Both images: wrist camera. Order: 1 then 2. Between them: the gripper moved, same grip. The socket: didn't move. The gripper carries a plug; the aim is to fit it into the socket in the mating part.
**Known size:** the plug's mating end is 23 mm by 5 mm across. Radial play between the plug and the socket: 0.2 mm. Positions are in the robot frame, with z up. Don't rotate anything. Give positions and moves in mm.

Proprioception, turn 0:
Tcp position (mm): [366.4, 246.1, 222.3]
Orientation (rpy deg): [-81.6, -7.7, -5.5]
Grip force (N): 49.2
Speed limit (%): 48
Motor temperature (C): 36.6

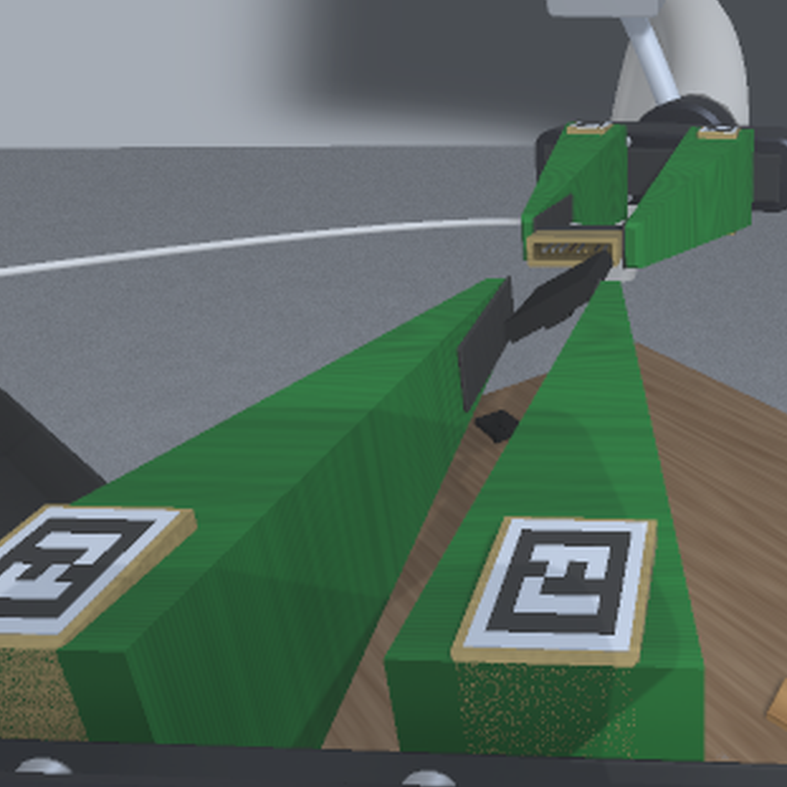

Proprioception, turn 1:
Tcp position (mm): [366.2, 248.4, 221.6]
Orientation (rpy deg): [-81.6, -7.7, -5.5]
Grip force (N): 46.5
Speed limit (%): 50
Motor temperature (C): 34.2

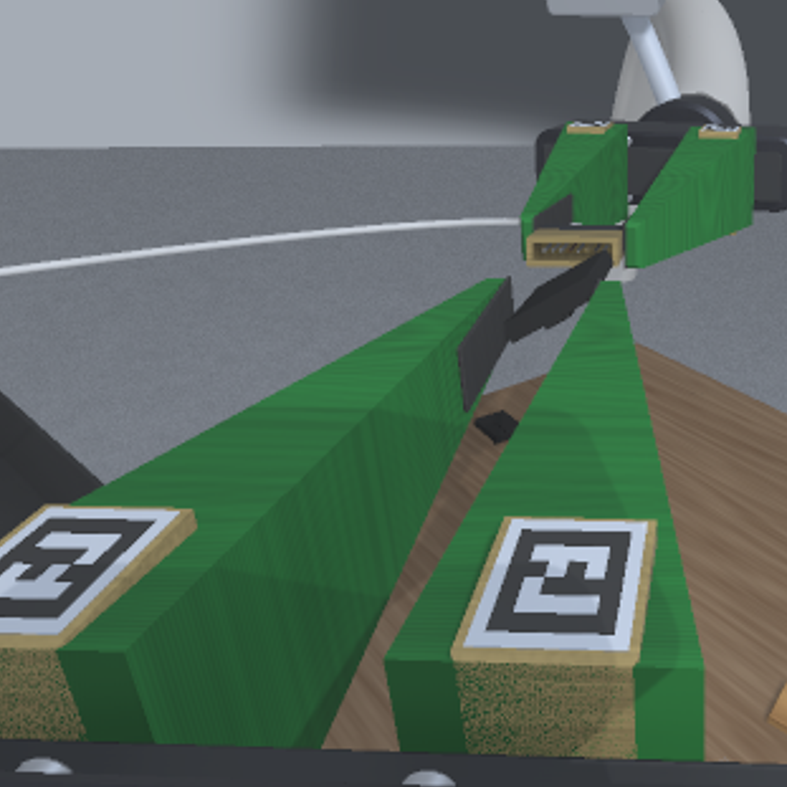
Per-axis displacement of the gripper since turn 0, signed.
[-0.2, 2.3, -0.7]
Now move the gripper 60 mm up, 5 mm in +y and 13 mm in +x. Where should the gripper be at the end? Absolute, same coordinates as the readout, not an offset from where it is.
[379.2, 253.4, 281.6]
